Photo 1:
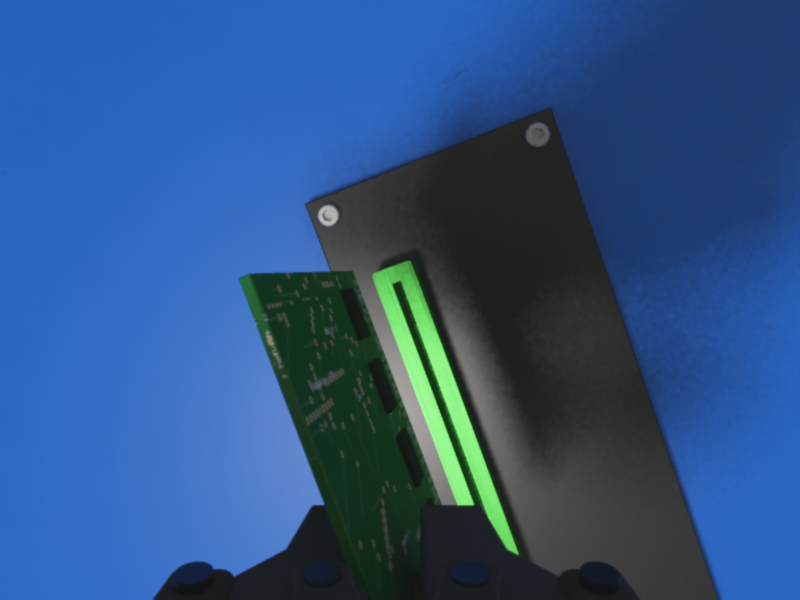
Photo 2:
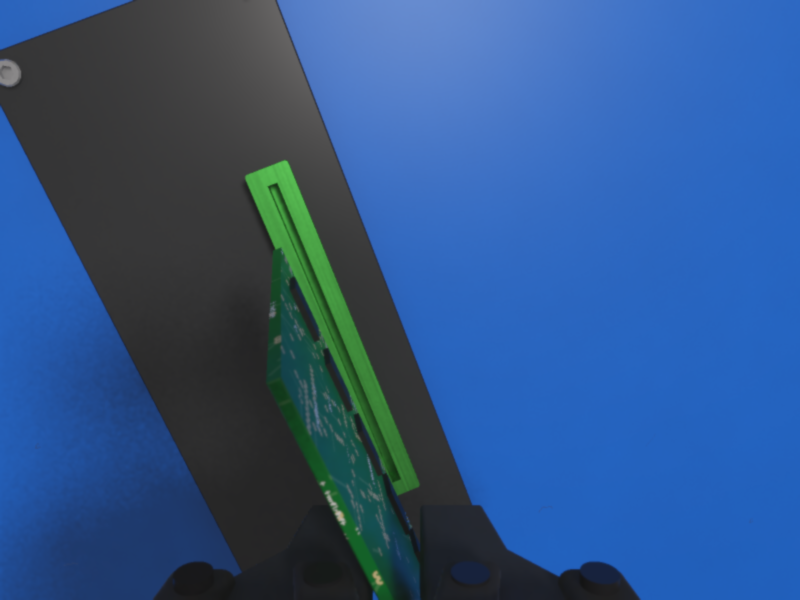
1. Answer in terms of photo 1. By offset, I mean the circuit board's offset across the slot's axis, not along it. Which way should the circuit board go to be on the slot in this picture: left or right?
right
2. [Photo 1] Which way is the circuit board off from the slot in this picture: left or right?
left
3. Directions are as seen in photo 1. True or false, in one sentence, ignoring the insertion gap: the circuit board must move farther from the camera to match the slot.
True, it must move farther from the camera.
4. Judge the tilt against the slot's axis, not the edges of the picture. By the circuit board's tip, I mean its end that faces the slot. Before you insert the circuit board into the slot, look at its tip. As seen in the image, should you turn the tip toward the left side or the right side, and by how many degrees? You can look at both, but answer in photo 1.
The left side, 2 degrees
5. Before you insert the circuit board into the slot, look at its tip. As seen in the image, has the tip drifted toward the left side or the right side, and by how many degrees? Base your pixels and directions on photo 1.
The right side, 2 degrees
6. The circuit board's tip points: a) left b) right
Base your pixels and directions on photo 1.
b
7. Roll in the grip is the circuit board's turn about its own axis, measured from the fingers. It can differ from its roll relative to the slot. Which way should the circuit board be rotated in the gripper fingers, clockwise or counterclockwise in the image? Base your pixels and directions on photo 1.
Clockwise
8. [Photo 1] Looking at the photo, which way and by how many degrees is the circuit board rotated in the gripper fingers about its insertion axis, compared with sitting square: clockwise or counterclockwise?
counterclockwise, 21°
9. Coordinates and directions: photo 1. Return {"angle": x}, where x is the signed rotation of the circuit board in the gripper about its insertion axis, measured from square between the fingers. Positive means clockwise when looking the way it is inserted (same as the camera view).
{"angle": -21}
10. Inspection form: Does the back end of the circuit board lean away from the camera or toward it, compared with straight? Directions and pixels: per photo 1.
The back end leans 5° toward the camera.
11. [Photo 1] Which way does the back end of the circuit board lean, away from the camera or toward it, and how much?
Toward the camera, 5 degrees.
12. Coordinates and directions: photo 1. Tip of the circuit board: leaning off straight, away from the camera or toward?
Away
